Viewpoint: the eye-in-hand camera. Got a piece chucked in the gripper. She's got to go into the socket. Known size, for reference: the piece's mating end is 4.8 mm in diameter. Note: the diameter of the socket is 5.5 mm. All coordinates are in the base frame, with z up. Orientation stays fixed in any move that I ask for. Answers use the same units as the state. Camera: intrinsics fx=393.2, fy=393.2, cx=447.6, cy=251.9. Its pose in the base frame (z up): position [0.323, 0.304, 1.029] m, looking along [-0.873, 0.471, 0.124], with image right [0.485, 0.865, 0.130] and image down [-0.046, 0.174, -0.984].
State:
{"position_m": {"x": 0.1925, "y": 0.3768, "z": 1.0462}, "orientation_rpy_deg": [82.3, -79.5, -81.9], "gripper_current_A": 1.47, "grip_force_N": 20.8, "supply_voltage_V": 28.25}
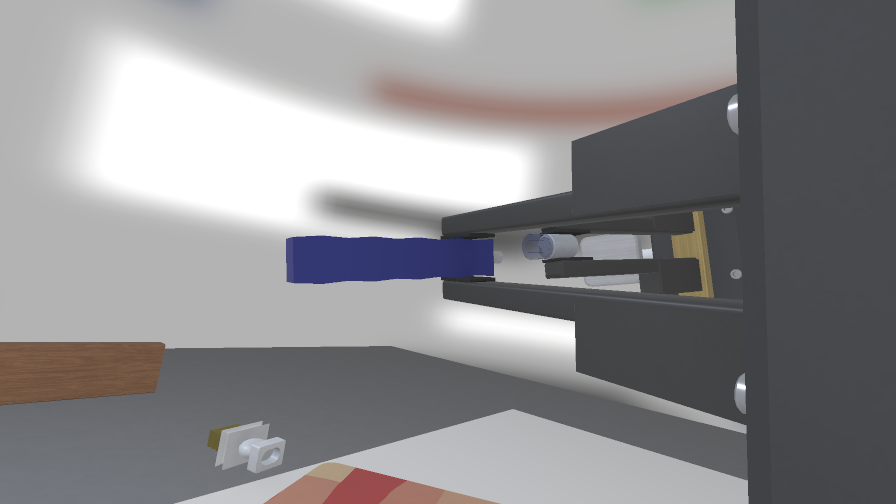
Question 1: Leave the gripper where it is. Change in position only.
{"x": 0.0000, "y": 0.0000, "z": 0.0000}

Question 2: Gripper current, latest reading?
1.47 A

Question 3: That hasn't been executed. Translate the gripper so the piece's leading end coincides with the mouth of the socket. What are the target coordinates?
{"x": 0.1923, "y": 0.3915, "z": 1.0533}
